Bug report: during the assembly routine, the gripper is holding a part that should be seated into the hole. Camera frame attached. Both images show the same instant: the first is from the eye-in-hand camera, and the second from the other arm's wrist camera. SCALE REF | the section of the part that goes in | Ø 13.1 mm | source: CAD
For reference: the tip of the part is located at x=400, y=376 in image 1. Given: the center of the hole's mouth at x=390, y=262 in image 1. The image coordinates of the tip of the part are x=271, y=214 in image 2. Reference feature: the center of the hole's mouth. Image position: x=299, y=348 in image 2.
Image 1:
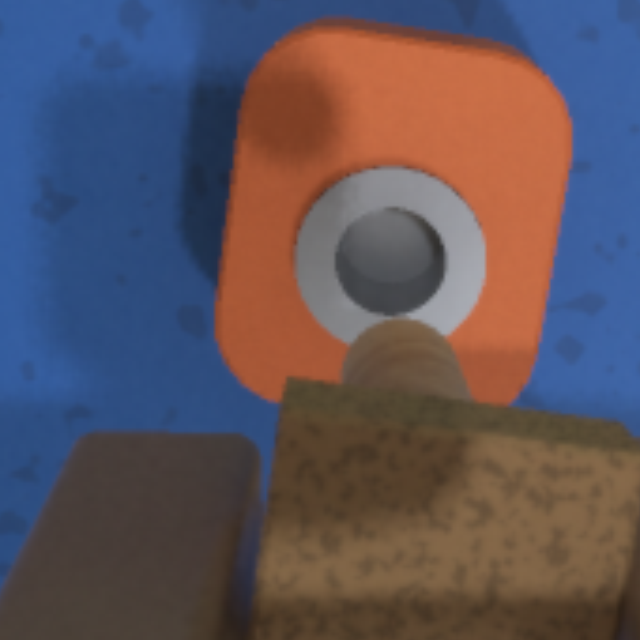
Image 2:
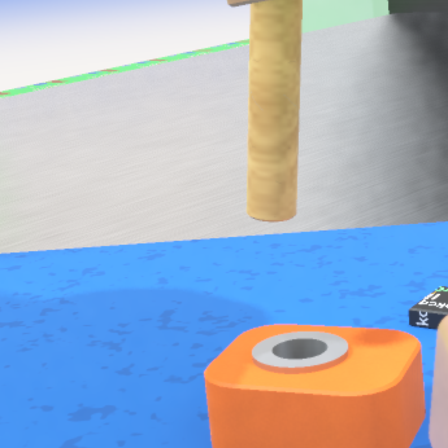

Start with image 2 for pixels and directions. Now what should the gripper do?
Tilt the part's tail end 6° to the left and 3° further from the camera, pivoting on its tip. Move the part 4.2 mm to the right. Then guide it straight in.
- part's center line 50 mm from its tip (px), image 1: x=420, y=497
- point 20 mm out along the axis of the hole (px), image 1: x=390, y=300
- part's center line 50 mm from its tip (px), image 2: x=275, y=25
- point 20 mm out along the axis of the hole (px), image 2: x=293, y=277
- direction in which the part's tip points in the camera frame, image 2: [-0.01, 0.97, 0.25]
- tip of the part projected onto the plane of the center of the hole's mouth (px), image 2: x=284, y=350
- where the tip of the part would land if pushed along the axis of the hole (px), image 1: x=399, y=291
